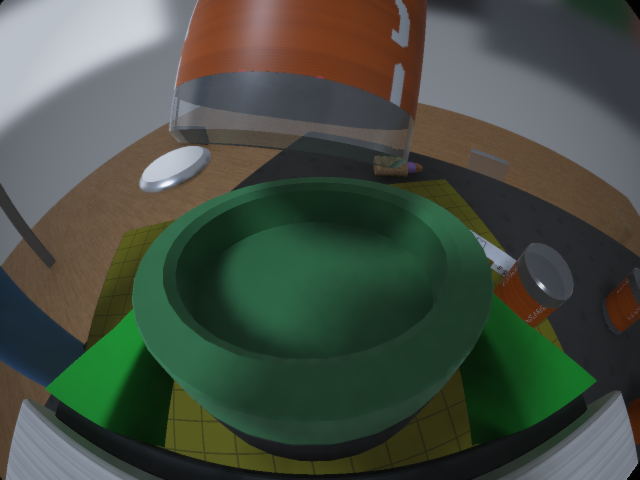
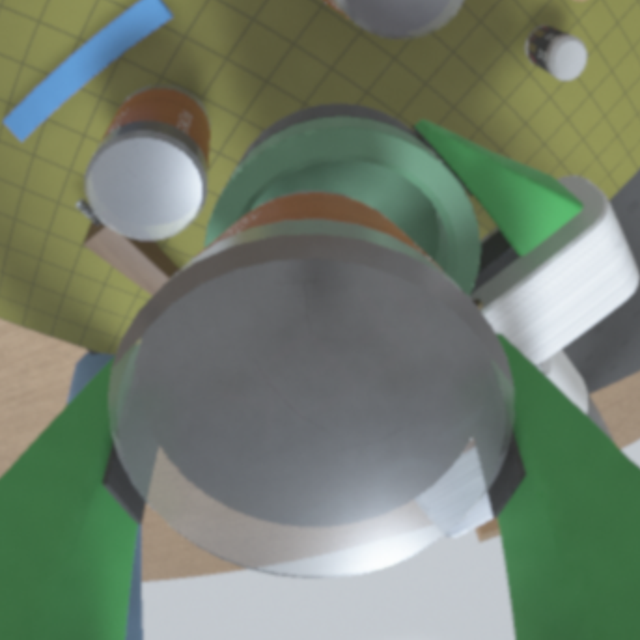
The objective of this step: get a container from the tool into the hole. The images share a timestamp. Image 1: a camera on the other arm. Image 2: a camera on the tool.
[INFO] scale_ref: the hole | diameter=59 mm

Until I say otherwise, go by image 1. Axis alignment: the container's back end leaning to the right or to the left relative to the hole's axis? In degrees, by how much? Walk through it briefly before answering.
Leading end at (287,149)
30 mm back along its center line: (309,25)
If it were straight, that would be at (280,15)
The difference has a component of 28.4 px to the right
At about 4.79 px/mm, that's 28.4 / 4.79 = 5.9 mm
Its back end leans asin(5.9 / 30) = 11° that way, so its leading end points to the left
So: 11° right
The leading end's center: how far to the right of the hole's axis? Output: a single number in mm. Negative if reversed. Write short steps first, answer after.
Leading end at (287,149), hole at (309,229)
Gap along the axis ≈ 15.9 mm
Pushed straight in, it lands at (292,215)
Its miss has a component of 15.6 px to the left
Scale that way ≈ 4.43 px/mm
Offset = 15.6 / 4.43 = 3.5 mm
So: -3.5
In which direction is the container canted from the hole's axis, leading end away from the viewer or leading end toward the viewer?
Toward
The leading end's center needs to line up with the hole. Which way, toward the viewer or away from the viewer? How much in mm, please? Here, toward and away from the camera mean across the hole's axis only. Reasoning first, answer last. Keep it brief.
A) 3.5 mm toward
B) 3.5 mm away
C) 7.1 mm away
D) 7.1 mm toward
Image 1: leading end at (287,149), hole at (309,229)
Image 2: leading end at (315,293), hole at (344,268)
Let g be the gap along the axis, d the offset away from image 1's camera, and s the offset to the right in image 1
s ≈ -3.5 mm
In image 1 it looks 17.3 mm out along the axis: 0.87 g + 0.49 d + 0.02 s = 17.3
In image 2 it looks 5.4 mm out along the axis: 0.49 g - 0.64 d - 0.6 s = 5.4
Solving: g = 16.0 mm, d = 7.1 mm
So: D
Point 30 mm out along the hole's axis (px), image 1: (302,80)
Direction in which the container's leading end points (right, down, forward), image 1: [-0.15, 0.92, 0.35]
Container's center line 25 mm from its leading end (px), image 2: (313,333)
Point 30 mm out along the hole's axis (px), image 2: (350,336)
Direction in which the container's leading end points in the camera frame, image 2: [-0.01, -0.30, 0.95]
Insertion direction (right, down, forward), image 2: [-0.01, -0.54, 0.84]
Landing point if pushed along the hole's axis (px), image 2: (315,261)
